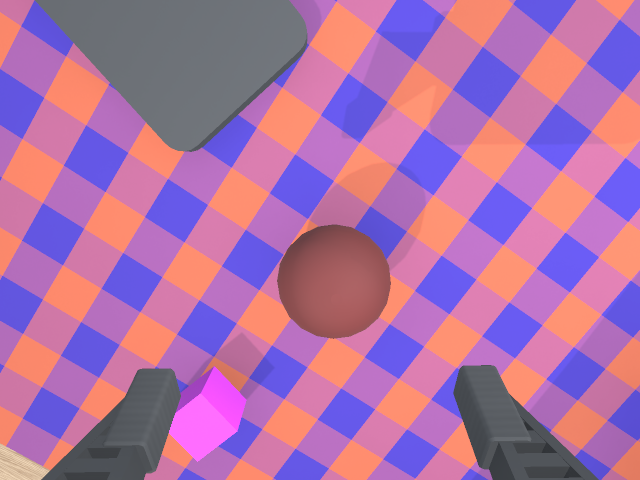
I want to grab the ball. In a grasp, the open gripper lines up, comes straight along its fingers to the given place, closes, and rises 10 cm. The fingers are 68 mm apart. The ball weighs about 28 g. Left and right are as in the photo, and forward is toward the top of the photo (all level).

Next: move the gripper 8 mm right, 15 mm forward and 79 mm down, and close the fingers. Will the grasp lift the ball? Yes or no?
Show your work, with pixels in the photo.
Open fingertips: (255, 252) and (412, 250)
Their height above the table: 7 mm
Way in: clear.
The fingers overlap it by 40 mm from their tips.
Width at the pads: 44 mm
Once gripped, the pads press on it head-on.
Weight: about 28 g
Center of mass: (333, 280)
The pads can hold that.
Answer: Yes

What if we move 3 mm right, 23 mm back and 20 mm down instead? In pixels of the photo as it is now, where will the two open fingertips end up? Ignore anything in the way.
(214, 416) and (437, 414)

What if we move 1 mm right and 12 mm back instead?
(184, 425) and (455, 422)

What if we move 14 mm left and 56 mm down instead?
(191, 304) and (370, 302)

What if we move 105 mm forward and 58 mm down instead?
(215, 5) and (416, 4)

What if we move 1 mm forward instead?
(178, 380) and (455, 377)

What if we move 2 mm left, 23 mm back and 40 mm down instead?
(214, 380) and (406, 379)

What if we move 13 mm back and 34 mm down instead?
(214, 362) and (418, 360)

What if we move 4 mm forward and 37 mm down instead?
(214, 310) and (418, 308)
